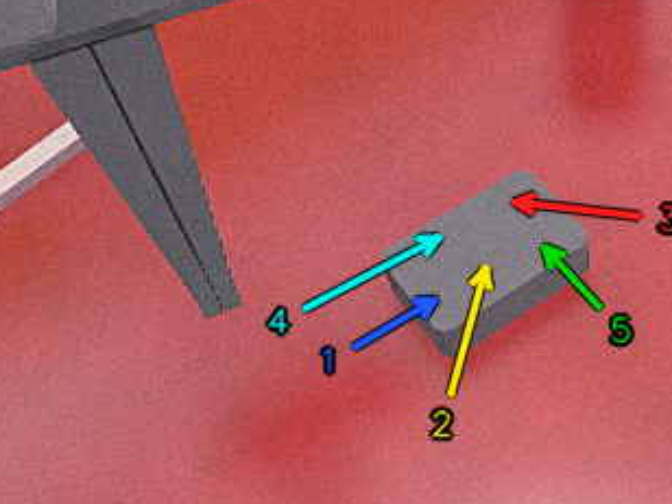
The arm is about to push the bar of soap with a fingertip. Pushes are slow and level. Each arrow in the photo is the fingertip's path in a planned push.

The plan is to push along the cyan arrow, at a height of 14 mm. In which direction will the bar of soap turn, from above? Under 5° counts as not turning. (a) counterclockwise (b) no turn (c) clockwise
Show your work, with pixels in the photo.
The push goes from [305, 308] to [438, 238].
In the photo, it goes mostly right.
The center of mass is at [488, 261].
The push's line passes above the center of mass.
Pushing right, above the center of mass, turns it clockwise.
Answer: c
